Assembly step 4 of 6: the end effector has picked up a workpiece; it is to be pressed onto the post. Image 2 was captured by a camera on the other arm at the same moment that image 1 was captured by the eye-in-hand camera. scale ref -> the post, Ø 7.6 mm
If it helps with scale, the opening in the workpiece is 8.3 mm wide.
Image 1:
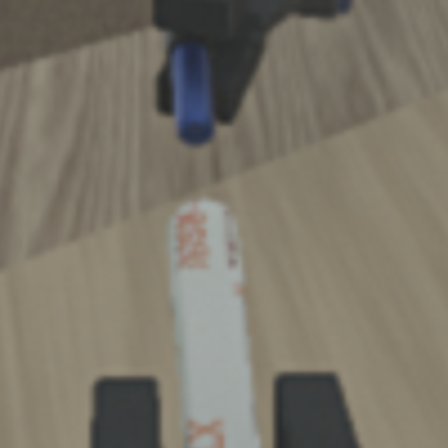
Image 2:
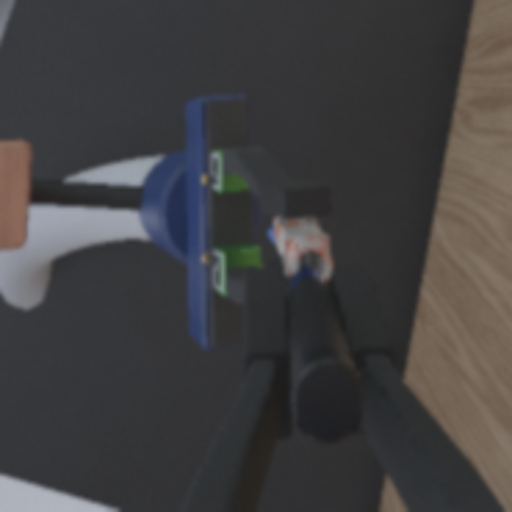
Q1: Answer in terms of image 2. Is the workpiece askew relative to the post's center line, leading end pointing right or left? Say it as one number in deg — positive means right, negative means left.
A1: +2
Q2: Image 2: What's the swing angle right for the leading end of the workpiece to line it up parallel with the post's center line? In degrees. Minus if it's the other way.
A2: -2
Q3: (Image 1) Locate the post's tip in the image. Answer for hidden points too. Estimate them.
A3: (196, 134)
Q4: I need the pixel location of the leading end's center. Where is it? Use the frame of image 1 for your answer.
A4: (202, 228)
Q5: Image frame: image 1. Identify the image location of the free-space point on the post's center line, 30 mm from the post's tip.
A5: (204, 245)
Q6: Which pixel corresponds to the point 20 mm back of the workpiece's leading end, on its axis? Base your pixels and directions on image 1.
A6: (209, 312)
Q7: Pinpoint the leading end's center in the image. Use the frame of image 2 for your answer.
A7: (311, 265)
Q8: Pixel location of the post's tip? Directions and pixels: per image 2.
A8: (306, 280)
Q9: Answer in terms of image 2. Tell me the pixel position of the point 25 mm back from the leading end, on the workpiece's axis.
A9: (305, 252)
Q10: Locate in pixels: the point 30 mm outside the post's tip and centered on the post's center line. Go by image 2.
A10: (302, 261)
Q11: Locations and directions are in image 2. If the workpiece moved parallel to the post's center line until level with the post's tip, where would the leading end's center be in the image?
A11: (315, 280)
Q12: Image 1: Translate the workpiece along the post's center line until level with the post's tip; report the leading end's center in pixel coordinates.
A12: (196, 144)
